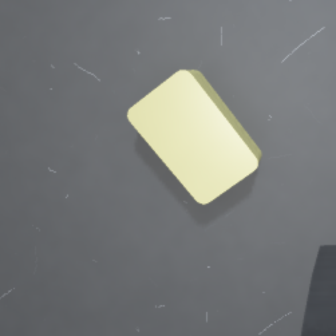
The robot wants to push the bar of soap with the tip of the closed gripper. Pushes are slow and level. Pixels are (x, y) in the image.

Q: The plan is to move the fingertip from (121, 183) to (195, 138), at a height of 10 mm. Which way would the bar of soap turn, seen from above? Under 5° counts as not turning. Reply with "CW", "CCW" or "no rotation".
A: no rotation
